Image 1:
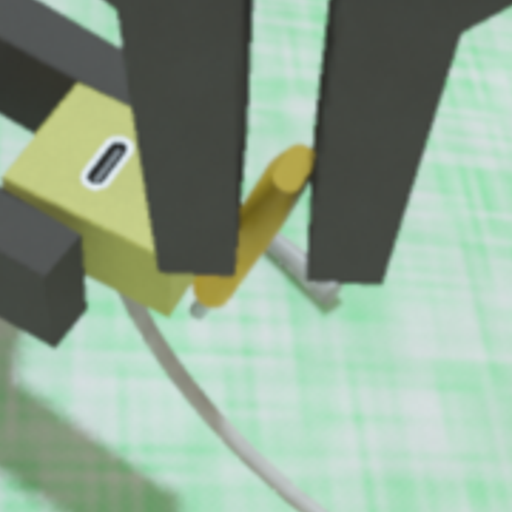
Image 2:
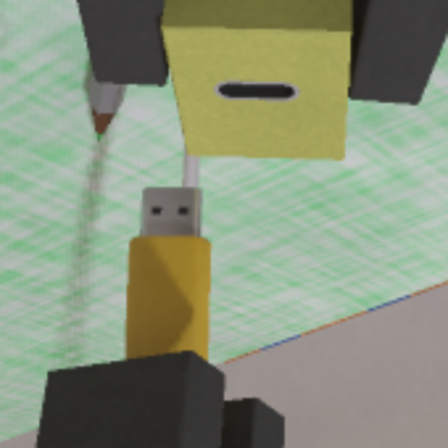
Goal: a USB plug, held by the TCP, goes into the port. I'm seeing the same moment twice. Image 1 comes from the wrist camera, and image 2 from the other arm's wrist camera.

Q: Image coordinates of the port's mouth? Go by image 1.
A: [107, 162]

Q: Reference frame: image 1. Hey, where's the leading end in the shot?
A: [207, 295]

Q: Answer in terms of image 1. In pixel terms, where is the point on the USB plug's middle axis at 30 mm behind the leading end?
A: [277, 192]

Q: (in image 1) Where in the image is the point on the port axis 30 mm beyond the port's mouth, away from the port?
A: [106, 23]

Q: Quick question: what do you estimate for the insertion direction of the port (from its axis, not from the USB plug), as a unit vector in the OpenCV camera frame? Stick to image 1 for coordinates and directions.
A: [-0.19, 0.36, 0.91]

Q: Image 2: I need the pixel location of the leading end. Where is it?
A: [172, 188]

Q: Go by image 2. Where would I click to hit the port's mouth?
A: [256, 90]

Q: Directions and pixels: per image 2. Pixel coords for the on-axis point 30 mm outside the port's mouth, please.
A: [240, 335]

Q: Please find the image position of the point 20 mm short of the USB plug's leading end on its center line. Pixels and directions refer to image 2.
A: [167, 336]

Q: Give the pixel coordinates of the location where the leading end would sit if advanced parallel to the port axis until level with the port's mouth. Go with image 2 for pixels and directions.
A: [173, 181]

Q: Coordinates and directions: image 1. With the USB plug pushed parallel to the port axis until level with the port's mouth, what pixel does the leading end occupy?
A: [206, 299]

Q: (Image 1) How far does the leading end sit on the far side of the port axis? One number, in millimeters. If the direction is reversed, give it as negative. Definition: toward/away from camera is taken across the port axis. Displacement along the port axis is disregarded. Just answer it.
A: -22.4

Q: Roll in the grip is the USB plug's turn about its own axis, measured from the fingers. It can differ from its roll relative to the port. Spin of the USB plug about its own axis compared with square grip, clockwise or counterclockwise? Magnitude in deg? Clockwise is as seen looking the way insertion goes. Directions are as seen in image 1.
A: clockwise, 24°

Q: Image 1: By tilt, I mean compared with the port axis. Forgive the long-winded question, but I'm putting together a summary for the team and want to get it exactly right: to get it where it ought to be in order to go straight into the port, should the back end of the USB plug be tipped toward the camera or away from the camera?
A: Away

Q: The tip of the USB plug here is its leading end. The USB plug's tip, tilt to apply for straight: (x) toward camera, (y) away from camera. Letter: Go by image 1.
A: x

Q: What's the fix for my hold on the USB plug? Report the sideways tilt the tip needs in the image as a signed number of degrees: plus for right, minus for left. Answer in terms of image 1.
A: 12°

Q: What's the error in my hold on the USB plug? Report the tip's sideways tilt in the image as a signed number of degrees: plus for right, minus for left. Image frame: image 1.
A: -12°

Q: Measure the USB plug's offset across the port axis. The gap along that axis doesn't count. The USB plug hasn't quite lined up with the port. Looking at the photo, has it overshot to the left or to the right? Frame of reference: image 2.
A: It has overshot to the left.

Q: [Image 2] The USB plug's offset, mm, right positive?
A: -9.4 mm

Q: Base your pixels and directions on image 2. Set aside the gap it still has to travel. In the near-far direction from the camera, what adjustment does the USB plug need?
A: Move it nearer the camera.

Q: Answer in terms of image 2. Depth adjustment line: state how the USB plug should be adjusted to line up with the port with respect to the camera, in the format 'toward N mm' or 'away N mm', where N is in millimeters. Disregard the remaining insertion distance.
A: toward 25.1 mm
